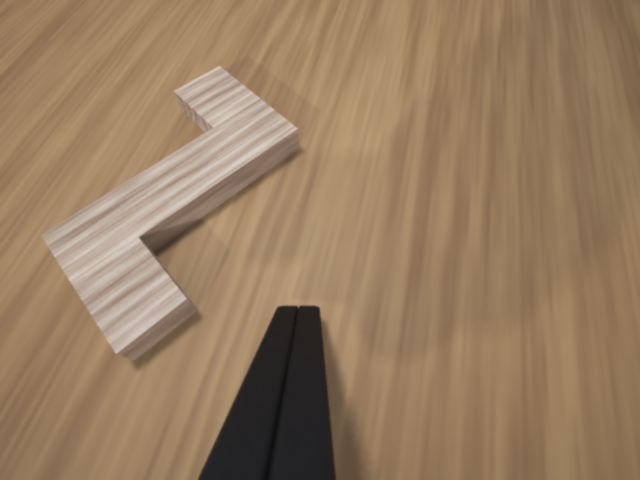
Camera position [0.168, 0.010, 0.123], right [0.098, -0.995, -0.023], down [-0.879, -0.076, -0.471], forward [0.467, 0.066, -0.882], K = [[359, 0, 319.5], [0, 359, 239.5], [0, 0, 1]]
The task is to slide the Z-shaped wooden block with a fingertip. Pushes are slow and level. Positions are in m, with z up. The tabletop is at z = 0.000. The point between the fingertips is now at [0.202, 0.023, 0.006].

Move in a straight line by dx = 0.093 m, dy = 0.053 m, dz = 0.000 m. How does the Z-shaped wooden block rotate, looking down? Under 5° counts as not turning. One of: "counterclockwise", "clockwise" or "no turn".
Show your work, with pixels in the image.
The push goes from [298, 310] to [210, 107].
In the image, it goes mostly up.
The center of mass is at [184, 186].
The push's line passes right of the center of mass.
Pushing up, right of the center of mass, turns it counterclockwise.
Answer: counterclockwise
